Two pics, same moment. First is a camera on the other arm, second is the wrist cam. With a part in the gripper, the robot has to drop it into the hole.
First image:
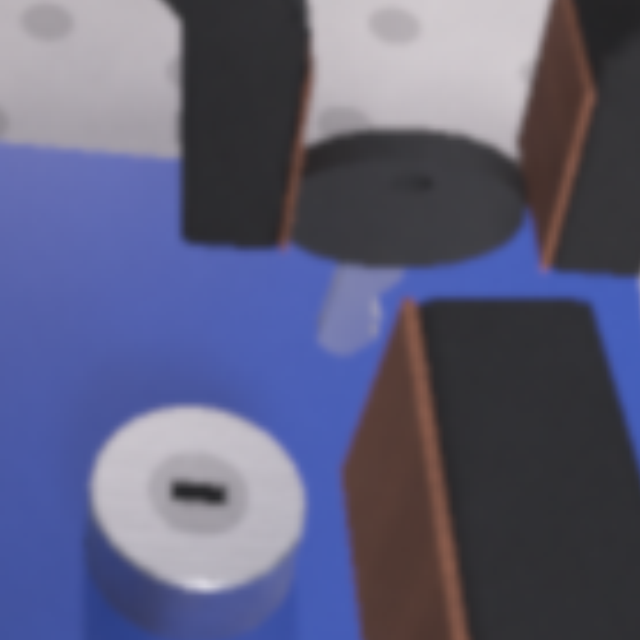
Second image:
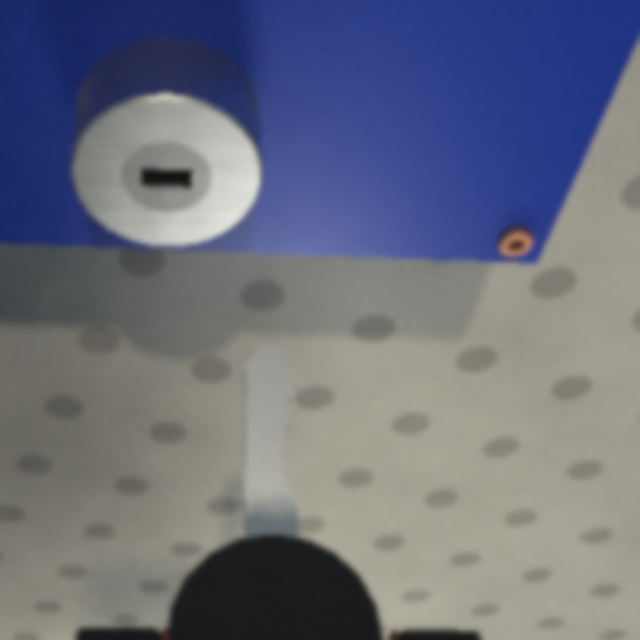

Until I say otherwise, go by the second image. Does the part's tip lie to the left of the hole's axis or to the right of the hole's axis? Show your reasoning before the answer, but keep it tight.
Tip at (269, 347), hole at (166, 178)
Gap along the axis ≈ 29.7 mm
Pushed straight in, it lands at (261, 178)
Its miss has a component of 94.6 px to the right
Scale that way ≈ 7.34 px/mm
Offset = 94.6 / 7.34 = 12.9 mm
Final answer: right

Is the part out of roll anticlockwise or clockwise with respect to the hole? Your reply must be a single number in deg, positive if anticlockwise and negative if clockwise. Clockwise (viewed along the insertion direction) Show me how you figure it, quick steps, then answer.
Across its tip, its midline runs from (261, 347) to (276, 347)
Matched to the hole, that would run from (261, 347) to (276, 348)
So it's rolled about 2° anticlockwise
Final answer: 2

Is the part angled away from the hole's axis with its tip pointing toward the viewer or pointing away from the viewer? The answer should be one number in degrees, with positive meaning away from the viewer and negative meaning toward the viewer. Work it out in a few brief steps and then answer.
If it were straight, the part would be seen about 50° from end-on
It's seen about 67° from end-on
Its back end leans 67 - 50 = 17° away from the viewer, so its tip points toward the viewer
Final answer: -17
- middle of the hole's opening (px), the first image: (198, 493)
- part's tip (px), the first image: (341, 343)
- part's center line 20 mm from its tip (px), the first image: (370, 269)
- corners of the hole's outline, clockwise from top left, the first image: (170, 479), (227, 485), (226, 506), (169, 500)
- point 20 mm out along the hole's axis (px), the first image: (216, 390)
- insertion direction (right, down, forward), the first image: [-0.02, 0.72, 0.69]
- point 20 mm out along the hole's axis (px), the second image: (164, 288)
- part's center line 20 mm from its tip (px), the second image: (271, 506)
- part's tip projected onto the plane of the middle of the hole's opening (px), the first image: (305, 500)

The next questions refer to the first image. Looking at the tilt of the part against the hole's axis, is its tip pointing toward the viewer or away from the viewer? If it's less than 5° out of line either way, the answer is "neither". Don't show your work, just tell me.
away
